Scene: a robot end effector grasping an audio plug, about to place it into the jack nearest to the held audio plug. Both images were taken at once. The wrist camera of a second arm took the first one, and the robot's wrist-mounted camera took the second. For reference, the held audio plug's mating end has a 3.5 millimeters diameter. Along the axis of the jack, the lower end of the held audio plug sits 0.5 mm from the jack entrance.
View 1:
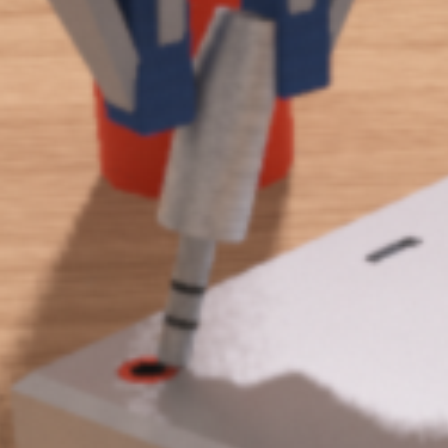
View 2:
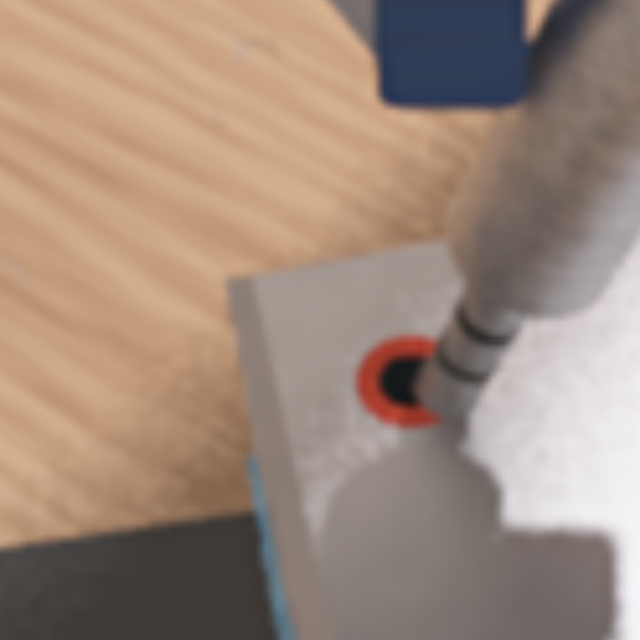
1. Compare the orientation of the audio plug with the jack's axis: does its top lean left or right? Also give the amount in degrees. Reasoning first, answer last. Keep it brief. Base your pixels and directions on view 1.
Bottom at [171, 364]
30 mm back along its center line: [235, 66]
If it were straight, that would be at [150, 71]
The difference has a component of 86.2 px right
At about 10.7 px/mm, that's 86.2 / 10.7 = 8.1 mm
Its top leans asin(8.1 / 30) = 16° that way, so its bottom points left
Final answer: 16° right
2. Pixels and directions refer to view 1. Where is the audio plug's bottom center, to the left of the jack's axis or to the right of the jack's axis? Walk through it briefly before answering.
Bottom at [171, 364], jack at [148, 370]
Gap along the axis ≈ 0.5 mm
Pushed straight in, it lands at [171, 369]
Its miss has a component of 23.4 px right
Scale that way ≈ 10.24 px/mm
Offset = 23.4 / 10.24 = 2.3 mm
Final answer: Right
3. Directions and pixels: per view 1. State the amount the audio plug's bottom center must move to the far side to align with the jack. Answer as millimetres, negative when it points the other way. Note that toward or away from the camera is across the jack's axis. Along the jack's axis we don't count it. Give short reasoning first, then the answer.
View 1: bottom at [171, 364], jack at [148, 370]
View 2: bottom at [443, 397], jack at [410, 381]
Let g be the gap along the axis, d the offset away from view 1's camera, and s the offset to the right in view 1
s ≈ 2.3 mm
In view 1 it looks 0.3 mm out along the axis: 0.91 g + 0.43 d = 0.3
In view 2 it looks 1.7 mm across the axis (right is positive): 0.55 d + 0.84 s = 1.7
Solving: g = 0.5 mm, d = -0.4 mm
Final answer: 0.4
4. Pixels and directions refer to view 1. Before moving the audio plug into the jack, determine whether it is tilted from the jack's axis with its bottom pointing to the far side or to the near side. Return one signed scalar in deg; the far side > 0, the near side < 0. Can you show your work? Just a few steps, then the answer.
If it were straight, the audio plug would be seen about 65° from end-on
It's seen about 75° from end-on
Its top leans 75 - 65 = 10° to the far side, so its bottom points to the near side
Final answer: -10
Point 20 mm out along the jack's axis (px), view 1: [133, 179]
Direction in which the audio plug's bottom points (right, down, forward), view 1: [-0.22, 0.95, 0.24]
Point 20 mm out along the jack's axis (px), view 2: [400, 135]
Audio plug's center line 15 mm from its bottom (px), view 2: [536, 233]
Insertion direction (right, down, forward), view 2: [0.00, 0.47, 0.88]
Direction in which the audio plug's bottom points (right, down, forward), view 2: [-0.31, 0.44, 0.84]
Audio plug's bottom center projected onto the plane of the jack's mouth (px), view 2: [443, 402]
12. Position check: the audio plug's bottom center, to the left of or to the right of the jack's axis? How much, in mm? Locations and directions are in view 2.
1.8 mm right
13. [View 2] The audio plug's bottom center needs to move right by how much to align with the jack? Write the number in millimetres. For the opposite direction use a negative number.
-1.8
